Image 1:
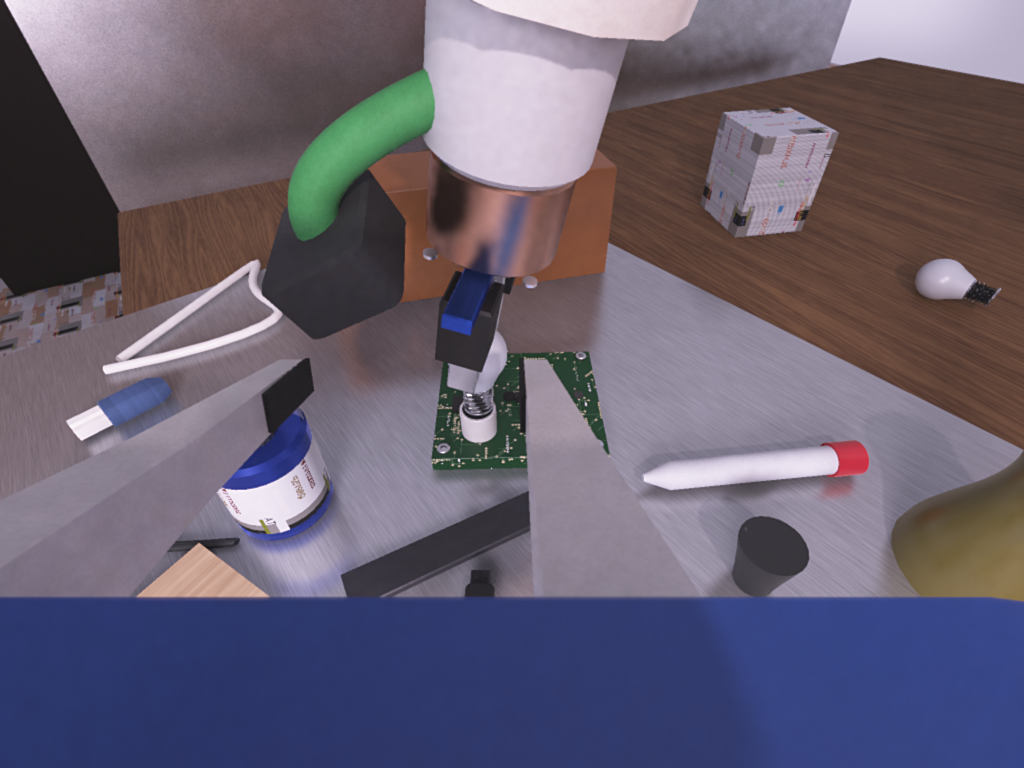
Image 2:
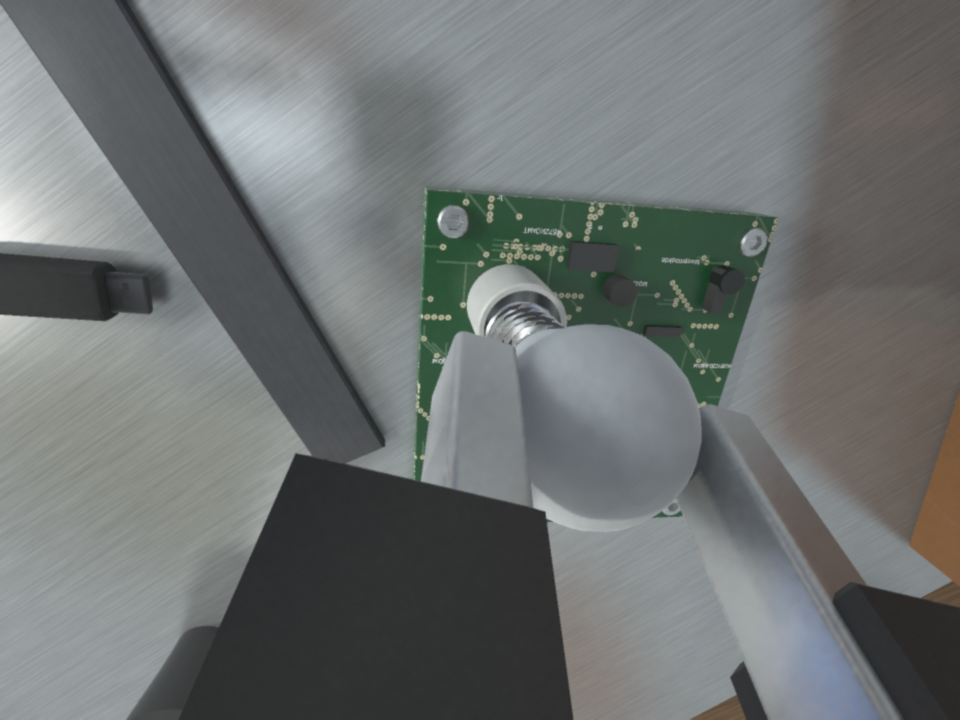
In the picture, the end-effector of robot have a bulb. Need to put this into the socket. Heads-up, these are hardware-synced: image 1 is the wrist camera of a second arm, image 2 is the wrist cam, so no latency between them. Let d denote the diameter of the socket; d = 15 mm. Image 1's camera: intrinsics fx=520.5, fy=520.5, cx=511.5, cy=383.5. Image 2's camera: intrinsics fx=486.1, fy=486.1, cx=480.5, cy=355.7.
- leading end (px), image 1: [478, 407]
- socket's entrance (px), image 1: [477, 408]
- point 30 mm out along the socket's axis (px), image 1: [473, 359]
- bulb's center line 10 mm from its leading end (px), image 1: [478, 390]
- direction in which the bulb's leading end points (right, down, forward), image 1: [-0.01, 0.80, 0.60]
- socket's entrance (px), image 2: [522, 328]
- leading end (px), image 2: [518, 334]
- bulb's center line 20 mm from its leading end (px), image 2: [560, 387]
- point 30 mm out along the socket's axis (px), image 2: [574, 408]
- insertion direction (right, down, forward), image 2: [-0.15, -0.41, 0.90]
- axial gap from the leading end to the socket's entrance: 1.7 mm
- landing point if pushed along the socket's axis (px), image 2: [516, 331]
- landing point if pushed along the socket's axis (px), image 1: [478, 409]

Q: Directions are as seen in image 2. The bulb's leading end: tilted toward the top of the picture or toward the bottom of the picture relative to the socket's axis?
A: up

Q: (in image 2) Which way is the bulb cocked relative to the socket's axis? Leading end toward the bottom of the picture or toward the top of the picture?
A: up

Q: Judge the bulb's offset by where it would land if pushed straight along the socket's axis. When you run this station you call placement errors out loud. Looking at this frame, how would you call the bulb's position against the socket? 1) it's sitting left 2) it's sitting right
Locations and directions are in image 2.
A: 1

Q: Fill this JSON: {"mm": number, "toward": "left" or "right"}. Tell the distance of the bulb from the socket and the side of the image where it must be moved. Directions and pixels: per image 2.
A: {"mm": 1.2, "toward": "right"}

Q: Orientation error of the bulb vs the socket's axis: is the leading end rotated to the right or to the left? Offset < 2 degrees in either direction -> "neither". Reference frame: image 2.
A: left

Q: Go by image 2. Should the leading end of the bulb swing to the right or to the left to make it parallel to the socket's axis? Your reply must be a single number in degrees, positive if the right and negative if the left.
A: 5.7

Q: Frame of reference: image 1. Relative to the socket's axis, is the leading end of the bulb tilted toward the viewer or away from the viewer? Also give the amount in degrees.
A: toward, 5.7 degrees

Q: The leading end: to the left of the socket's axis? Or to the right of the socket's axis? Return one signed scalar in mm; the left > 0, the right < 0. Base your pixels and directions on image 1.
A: -0.5

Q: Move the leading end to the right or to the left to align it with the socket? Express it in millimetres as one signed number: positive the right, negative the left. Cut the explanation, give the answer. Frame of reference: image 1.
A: -0.5
